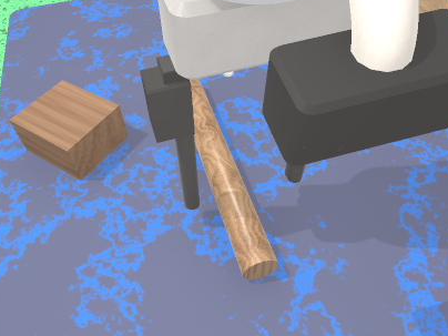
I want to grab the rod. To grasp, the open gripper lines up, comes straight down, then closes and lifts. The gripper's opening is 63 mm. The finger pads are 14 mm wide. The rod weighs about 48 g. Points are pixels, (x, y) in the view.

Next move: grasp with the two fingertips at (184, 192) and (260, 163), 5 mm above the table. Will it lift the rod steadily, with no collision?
Yes.
